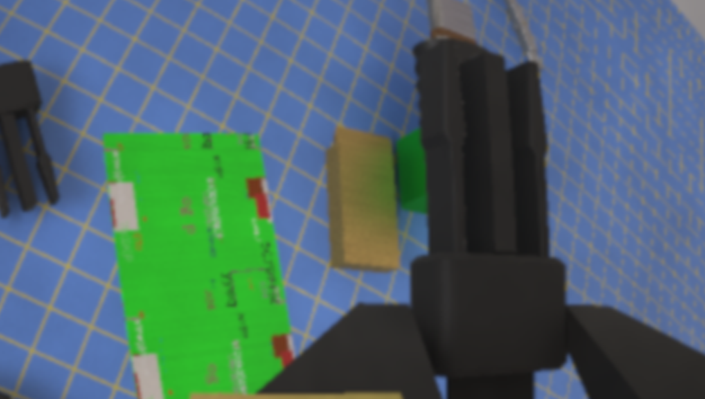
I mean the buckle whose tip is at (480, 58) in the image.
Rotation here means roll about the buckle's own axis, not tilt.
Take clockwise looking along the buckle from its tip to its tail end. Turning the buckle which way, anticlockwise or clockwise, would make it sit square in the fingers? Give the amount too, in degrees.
22° clockwise
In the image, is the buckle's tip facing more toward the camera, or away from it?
away
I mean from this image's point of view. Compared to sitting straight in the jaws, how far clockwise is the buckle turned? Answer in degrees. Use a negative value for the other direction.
22
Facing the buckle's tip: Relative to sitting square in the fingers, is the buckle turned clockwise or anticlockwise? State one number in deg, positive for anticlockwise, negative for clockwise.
22
